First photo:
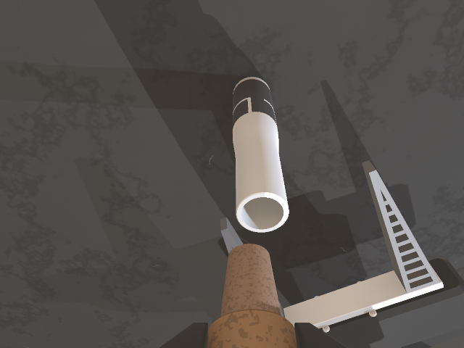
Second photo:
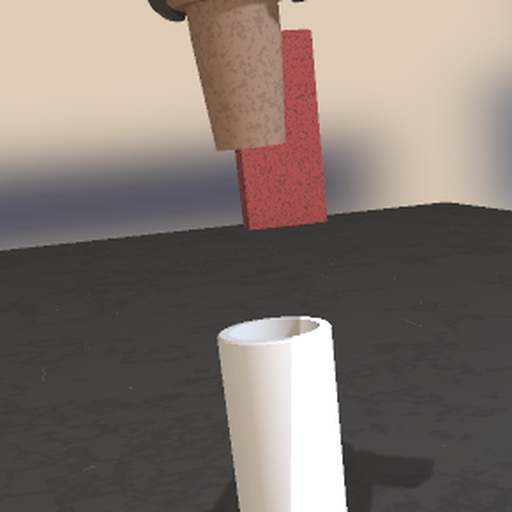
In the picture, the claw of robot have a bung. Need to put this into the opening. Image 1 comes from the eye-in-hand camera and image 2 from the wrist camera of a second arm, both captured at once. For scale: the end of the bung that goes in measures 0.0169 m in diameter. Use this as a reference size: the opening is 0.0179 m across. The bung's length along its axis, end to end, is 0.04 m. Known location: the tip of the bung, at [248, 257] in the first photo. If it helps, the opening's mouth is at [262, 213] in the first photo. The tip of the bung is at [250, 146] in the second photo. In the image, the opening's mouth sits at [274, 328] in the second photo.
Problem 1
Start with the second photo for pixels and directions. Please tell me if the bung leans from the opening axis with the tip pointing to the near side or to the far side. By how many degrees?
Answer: far side, 2°
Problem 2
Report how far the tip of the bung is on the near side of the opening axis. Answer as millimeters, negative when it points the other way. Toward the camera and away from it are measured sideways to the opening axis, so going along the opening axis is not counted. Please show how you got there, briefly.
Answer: The second photo: tip at [250, 146], opening at [274, 328]
The first photo: tip at [248, 257], opening at [262, 213]
Let g be the gap along the axis, d the offset away from the second photo's camera, and s the offset to the right in the second photo
s ≈ -0.7 mm
In the second photo it looks 35.9 mm out along the axis: 0.98 g + 0.21 d = 35.9
In the first photo it looks 13.9 mm out along the axis: 0.66 g - 0.69 d - 0.29 s = 13.9
Solving: g = 33.9 mm, d = 12.6 mm
Final answer: -12.6
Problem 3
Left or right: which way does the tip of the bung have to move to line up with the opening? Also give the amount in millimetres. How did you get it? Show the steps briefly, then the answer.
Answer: Tip at [250, 146], opening at [274, 328]
Gap along the axis ≈ 33.9 mm
Pushed straight in, it lands at [269, 316]
Its miss has a component of 3.4 px left
Scale that way ≈ 4.95 px/mm
Offset = 3.4 / 4.95 = 0.7 mm
Final answer: right, 0.7 mm
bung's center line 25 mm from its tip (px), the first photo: [251, 329]
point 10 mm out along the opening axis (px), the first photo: [263, 230]
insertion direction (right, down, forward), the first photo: [0.00, -0.57, 0.82]
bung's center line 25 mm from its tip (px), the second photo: [232, 5]
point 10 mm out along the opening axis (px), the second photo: [268, 277]
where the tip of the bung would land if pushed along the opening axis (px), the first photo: [246, 193]
